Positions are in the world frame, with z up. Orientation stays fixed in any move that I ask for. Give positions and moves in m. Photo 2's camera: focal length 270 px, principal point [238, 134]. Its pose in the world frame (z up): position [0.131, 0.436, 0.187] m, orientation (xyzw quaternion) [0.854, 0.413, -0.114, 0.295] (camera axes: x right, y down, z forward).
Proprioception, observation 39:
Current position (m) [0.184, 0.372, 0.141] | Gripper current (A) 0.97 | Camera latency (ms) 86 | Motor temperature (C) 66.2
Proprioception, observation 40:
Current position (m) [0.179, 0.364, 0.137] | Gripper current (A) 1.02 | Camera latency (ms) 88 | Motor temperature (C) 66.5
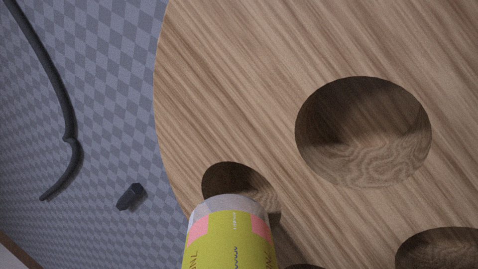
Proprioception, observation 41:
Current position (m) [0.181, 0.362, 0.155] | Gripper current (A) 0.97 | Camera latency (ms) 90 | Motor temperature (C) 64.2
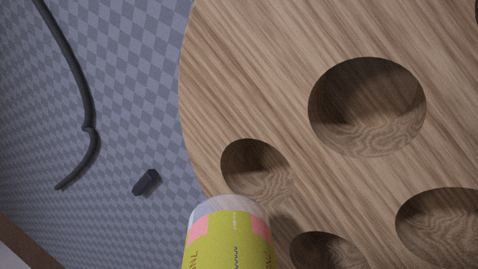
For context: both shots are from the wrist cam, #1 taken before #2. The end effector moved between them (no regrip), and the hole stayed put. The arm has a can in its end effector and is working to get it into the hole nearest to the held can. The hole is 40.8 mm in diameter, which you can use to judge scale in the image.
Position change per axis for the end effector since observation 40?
[0.002, -0.002, 0.018]

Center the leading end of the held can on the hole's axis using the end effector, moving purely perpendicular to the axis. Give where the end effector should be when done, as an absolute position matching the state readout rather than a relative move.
[0.176, 0.366, 0.155]

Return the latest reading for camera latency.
90 ms

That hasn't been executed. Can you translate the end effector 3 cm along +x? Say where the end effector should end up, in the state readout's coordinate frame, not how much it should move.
[0.211, 0.362, 0.155]
